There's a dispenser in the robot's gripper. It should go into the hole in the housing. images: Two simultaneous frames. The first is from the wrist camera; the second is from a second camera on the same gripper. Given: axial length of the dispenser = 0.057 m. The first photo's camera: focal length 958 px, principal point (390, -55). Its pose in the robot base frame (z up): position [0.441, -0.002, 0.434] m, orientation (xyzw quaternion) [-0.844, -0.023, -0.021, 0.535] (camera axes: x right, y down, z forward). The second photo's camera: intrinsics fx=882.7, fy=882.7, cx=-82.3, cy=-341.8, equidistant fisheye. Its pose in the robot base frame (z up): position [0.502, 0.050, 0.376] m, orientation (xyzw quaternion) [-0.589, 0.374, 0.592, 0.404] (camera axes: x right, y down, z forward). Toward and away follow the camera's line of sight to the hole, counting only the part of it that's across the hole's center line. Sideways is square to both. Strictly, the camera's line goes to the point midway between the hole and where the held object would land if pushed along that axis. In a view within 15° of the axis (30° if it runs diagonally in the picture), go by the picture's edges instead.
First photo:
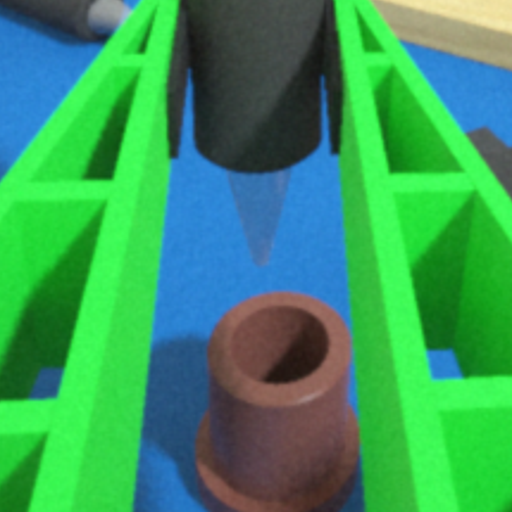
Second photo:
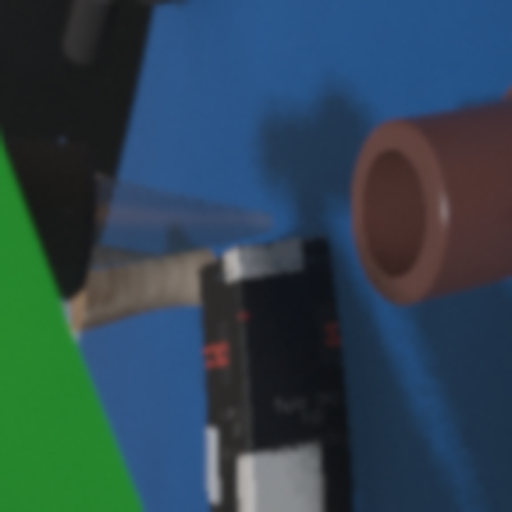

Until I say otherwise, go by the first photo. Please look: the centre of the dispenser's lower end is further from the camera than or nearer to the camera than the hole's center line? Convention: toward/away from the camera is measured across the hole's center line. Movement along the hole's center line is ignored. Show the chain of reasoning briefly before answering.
The first photo: leading end at (260, 261), hole at (280, 343)
The second photo: leading end at (269, 222), hole at (392, 213)
Let g be the gap along the axis, d the offset away from the first photo's camera, and s the offset to the right in the first photo
s ≈ -2.6 mm
In the first photo it looks 9.8 mm out along the axis: 0.67 g + 0.74 d + 0.01 s = 9.8
In the second photo it looks -1.0 mm across the axis (down is positive): -0.81 d - 0.58 s = -1.0
Solving: g = 11.2 mm, d = 3.1 mm
Answer: Further
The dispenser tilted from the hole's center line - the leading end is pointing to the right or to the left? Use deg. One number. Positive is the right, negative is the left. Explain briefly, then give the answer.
Leading end at (260, 261)
30 mm back along its center line: (257, 50)
If it were straight, that would be at (261, 64)
The difference has a component of 4.9 px to the left
At about 8.65 px/mm, that's 4.9 / 8.65 = 0.6 mm
Its tail end leans asin(0.6 / 30) = 1° that way, so its leading end points to the right
Answer: 1
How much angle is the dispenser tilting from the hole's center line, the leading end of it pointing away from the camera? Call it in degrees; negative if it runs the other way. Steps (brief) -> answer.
Leading end at (260, 261)
30 mm back along its center line: (257, 50)
If it were straight, that would be at (261, 64)
The difference has a component of 15.5 px further from the camera
At about 4.57 px/mm, that's 15.5 / 4.57 = 3.4 mm
Its tail end leans asin(3.4 / 30) = 7° that way, so its leading end points nearer to the camera
Answer: -7
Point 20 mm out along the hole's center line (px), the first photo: (282, 224)
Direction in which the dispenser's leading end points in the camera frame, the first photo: [-0.03, 0.95, 0.32]
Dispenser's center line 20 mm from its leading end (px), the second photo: (59, 221)
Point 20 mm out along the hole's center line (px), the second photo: (192, 240)
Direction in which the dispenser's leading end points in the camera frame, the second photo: [0.99, 0.05, -0.14]
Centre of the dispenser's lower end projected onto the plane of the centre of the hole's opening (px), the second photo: (372, 206)
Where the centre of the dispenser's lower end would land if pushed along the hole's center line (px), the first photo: (260, 325)
